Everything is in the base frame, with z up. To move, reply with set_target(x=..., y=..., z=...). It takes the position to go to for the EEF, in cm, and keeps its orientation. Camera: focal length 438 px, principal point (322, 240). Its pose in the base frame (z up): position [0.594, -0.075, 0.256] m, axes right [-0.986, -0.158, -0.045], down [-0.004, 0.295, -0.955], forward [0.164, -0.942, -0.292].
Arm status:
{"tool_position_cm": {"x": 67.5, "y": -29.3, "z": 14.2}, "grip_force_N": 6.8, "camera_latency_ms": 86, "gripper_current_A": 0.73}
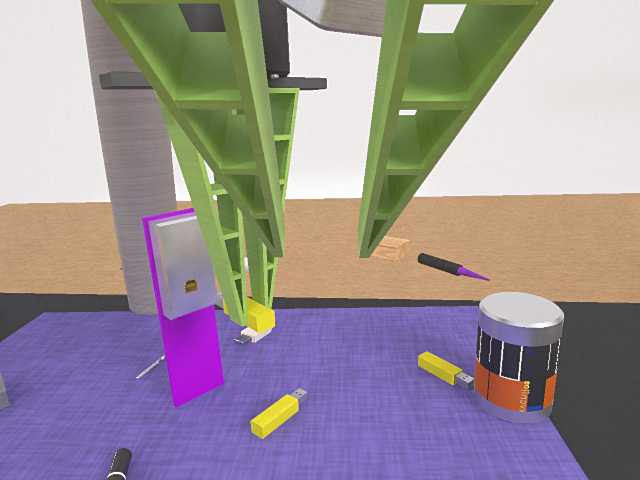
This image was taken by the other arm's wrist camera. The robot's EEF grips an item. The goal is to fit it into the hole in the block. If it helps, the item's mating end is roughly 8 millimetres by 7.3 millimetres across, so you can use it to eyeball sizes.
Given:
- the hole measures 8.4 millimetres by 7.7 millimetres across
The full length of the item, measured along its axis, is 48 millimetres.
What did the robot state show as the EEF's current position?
{"x": 67.5, "y": -29.3, "z": 14.2}
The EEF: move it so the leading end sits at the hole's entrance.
set_target(x=70.9, y=-32.0, z=13.8)
